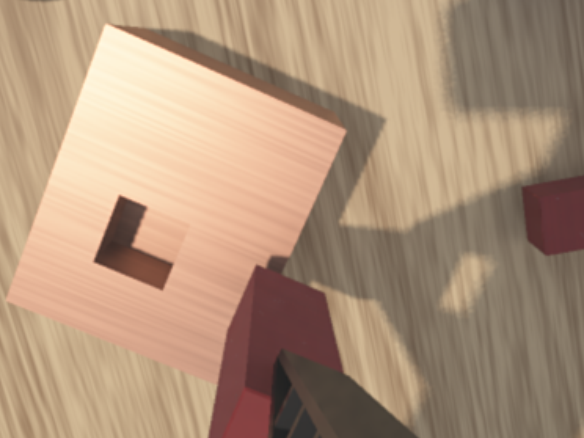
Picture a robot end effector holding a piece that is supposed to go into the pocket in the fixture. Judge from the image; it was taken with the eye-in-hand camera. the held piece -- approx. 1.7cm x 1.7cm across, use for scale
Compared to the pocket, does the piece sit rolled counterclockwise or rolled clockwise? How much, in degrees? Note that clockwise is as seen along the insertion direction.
0°
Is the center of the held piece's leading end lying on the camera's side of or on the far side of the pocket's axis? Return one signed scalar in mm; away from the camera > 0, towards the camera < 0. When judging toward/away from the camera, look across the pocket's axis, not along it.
2
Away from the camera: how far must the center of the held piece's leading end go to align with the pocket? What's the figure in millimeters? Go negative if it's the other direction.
-2
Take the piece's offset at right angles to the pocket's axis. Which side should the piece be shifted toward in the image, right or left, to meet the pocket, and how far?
Left, 34 mm
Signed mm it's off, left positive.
-34 mm
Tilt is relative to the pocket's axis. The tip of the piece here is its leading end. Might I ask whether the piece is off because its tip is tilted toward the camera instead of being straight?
No
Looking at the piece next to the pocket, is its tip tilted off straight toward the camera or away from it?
Its tip is tilted off away from the camera.
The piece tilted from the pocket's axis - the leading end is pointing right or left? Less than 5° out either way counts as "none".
none
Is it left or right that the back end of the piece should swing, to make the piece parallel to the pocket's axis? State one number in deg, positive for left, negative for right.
0
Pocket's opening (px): (141, 243)
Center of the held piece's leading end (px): (275, 311)
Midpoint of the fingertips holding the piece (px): (285, 425)
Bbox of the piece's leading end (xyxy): [227, 263, 325, 357]
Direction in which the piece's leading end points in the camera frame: [-0.01, -0.22, 0.97]
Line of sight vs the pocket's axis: 17°
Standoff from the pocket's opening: 10 mm
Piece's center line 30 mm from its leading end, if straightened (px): (273, 362)
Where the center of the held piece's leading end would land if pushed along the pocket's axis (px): (276, 297)
